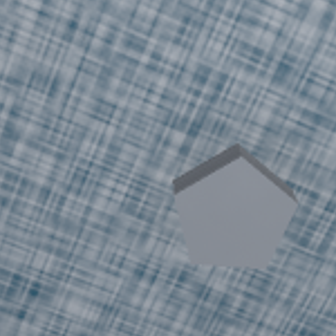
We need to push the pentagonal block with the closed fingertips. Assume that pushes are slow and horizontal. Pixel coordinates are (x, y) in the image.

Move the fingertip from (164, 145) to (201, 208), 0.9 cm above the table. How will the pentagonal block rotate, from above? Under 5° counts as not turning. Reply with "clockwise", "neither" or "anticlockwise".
anticlockwise
